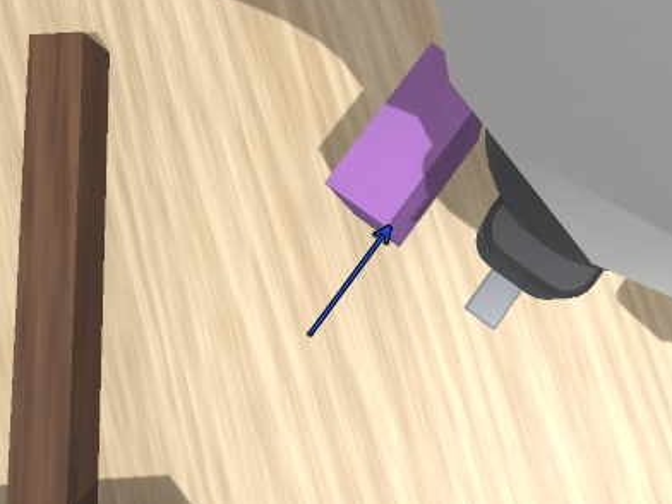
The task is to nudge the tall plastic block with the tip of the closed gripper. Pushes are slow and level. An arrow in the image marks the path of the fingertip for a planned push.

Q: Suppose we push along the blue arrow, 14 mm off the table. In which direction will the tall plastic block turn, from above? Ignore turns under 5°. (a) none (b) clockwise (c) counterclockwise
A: a
